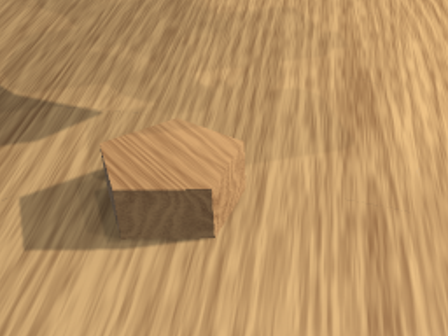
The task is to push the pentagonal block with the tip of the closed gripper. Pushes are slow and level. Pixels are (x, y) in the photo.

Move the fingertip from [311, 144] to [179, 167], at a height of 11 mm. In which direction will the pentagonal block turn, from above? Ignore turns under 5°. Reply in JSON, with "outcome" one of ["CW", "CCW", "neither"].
{"outcome": "neither"}
